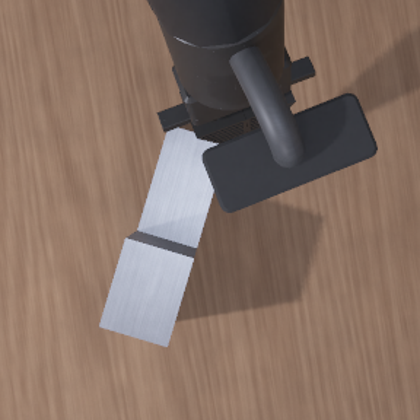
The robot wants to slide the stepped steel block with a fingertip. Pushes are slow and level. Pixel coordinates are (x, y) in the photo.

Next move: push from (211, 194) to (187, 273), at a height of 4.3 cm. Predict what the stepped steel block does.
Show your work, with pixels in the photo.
In the photo, it goes mostly down.
The center of mass is at (158, 264).
The push's line passes right of the center of mass.
Pushing down, right of the center of mass, turns it clockwise.
Answer: It slides, and turns clockwise by about 10° (seen from above).
